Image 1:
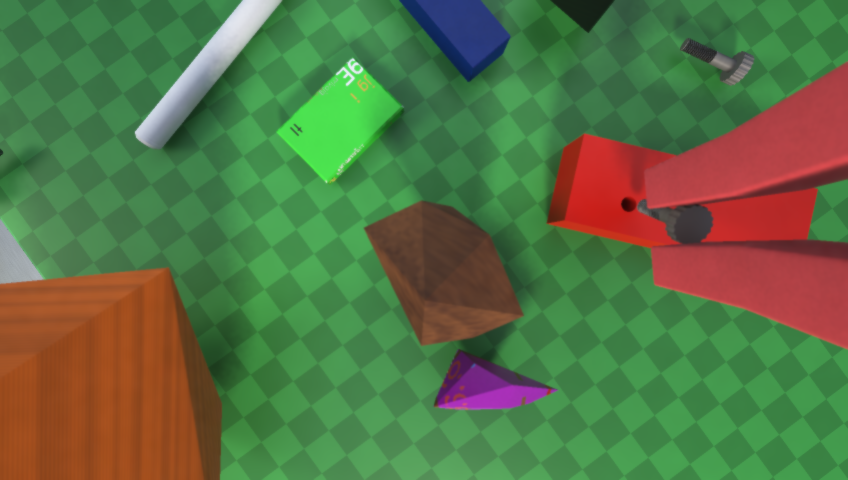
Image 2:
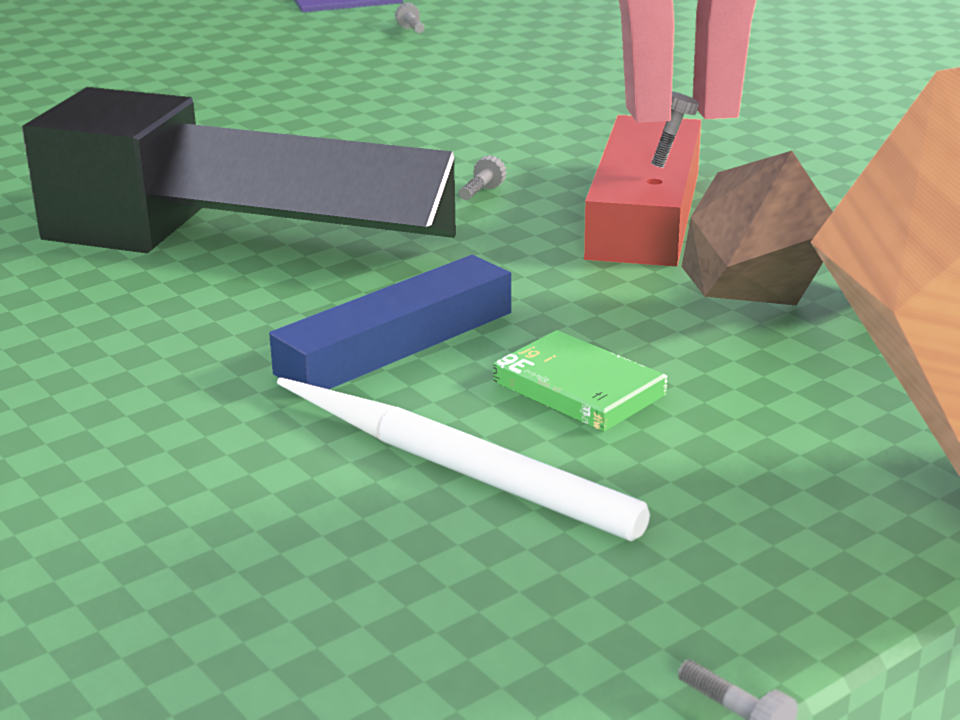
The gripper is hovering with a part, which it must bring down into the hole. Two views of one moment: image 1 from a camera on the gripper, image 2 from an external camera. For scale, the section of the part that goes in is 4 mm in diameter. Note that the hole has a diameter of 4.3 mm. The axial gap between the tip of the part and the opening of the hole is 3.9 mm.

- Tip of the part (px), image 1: (643, 205)
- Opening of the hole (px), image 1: (628, 204)
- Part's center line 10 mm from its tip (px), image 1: (667, 215)
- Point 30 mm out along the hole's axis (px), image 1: (698, 190)
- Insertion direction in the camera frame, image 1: [-0.02, 0.02, 1.00]
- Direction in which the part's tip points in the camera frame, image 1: [-0.10, -0.31, 0.95]
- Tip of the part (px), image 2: (657, 165)
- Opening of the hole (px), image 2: (654, 181)
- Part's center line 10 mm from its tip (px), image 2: (670, 130)
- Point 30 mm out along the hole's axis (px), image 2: (659, 74)
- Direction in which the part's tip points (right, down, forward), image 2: [-0.31, 0.88, 0.37]
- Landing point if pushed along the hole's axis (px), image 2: (656, 178)
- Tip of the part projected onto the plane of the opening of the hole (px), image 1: (636, 207)
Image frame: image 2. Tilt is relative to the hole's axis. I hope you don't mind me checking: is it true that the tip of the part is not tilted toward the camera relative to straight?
No
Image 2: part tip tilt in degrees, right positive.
-18
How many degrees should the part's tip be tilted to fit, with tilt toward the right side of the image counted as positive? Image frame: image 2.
18°
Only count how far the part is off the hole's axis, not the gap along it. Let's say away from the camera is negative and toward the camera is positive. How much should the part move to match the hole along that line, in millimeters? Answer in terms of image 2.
+2 mm
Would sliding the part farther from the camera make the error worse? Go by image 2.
Yes
